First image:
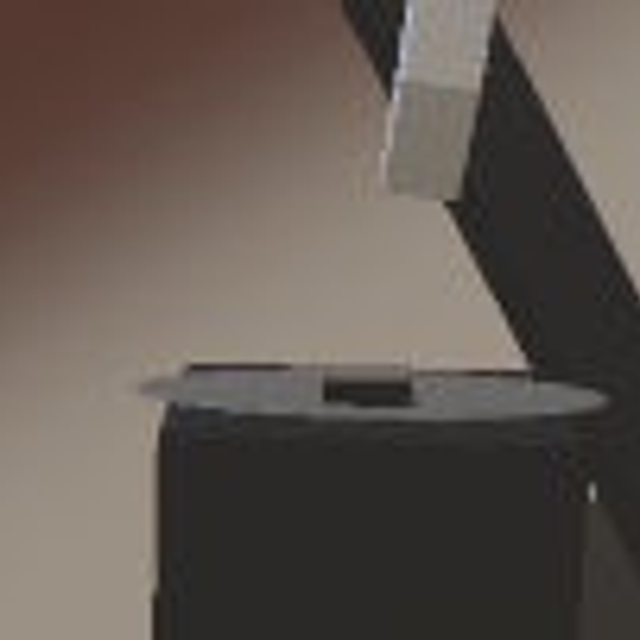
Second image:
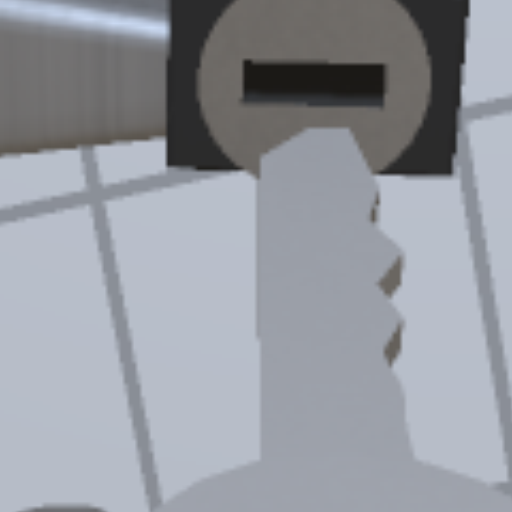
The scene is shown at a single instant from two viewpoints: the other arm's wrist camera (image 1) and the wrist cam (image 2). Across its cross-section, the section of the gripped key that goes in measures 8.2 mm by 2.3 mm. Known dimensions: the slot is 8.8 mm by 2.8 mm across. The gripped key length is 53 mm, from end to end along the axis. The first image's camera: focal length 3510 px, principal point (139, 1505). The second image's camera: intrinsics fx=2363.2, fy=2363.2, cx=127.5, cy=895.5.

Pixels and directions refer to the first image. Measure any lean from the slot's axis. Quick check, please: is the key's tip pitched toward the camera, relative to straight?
Yes
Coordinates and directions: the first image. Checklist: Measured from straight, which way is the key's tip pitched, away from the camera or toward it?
The tip is pitched 3° toward the camera.
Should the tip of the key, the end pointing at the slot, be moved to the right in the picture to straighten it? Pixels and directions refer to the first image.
Yes
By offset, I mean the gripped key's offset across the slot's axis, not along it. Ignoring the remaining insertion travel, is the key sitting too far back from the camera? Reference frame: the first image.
Yes.
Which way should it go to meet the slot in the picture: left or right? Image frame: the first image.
Left
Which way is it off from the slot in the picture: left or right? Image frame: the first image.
Right
